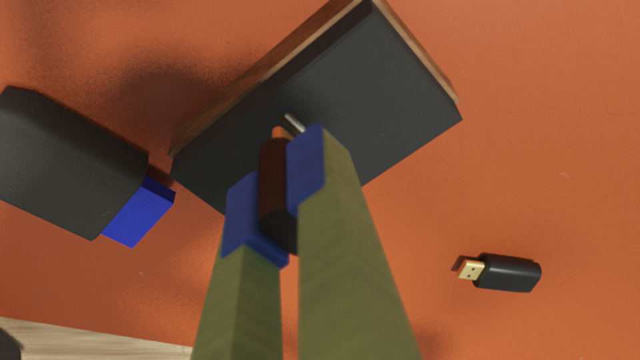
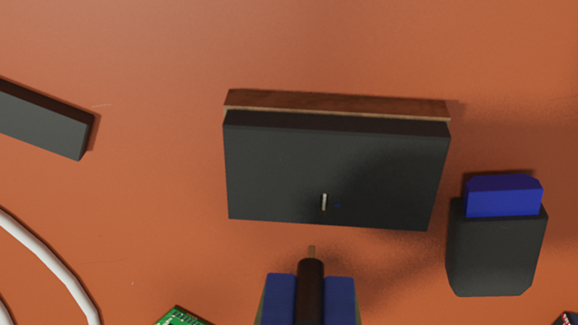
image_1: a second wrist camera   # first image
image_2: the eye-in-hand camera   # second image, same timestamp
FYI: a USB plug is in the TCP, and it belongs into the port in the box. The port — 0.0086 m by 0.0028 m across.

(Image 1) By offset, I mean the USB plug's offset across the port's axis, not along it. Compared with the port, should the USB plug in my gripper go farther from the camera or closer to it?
It should go farther from the camera.
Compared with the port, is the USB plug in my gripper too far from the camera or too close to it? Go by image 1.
It's too close to the camera.
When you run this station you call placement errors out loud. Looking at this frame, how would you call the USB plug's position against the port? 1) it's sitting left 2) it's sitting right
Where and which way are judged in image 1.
1
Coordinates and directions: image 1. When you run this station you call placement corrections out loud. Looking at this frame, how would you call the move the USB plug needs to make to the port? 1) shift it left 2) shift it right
2
